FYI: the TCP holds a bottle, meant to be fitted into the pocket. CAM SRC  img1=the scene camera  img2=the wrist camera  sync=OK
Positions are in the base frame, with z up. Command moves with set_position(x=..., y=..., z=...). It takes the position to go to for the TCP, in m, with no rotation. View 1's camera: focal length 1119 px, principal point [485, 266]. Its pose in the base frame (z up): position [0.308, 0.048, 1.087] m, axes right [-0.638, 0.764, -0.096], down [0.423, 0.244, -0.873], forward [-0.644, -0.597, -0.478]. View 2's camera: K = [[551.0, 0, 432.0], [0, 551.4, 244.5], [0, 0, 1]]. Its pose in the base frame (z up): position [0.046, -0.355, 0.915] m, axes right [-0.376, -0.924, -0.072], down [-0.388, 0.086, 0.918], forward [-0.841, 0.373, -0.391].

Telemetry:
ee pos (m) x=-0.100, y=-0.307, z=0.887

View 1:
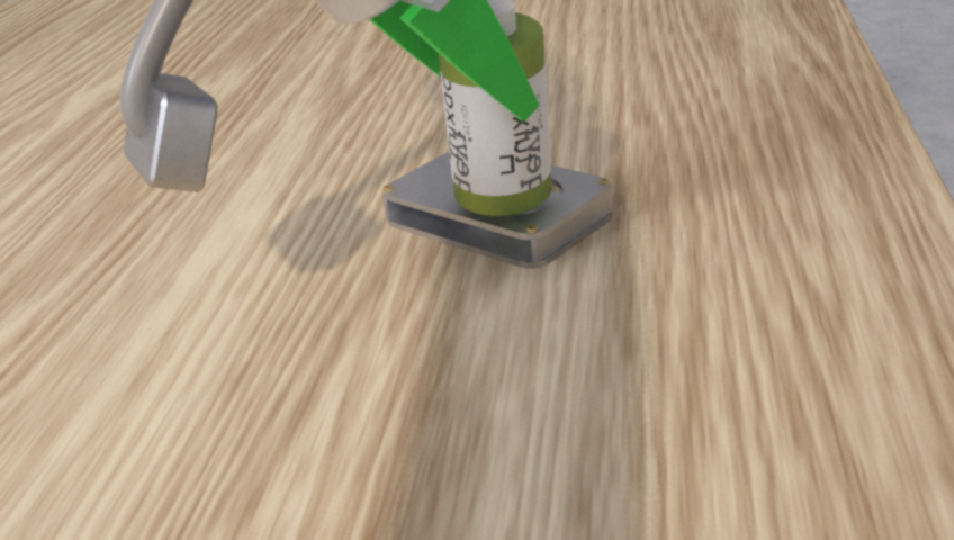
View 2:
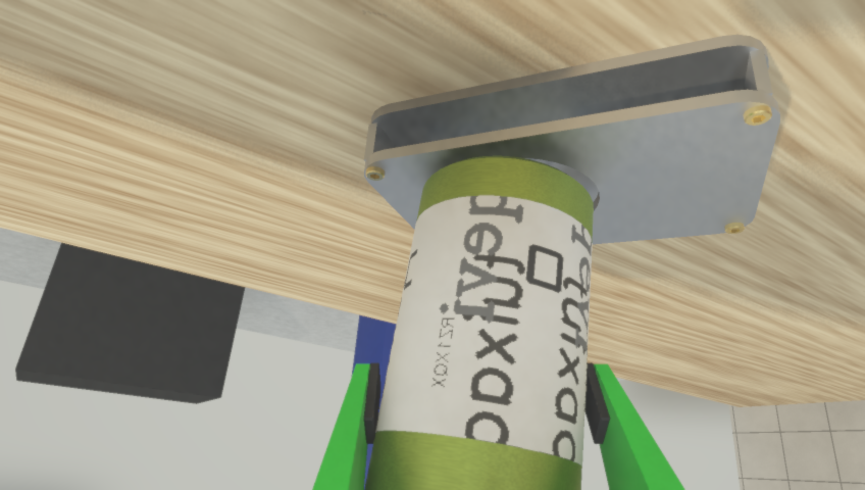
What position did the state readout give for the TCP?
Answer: x=-0.100, y=-0.307, z=0.887
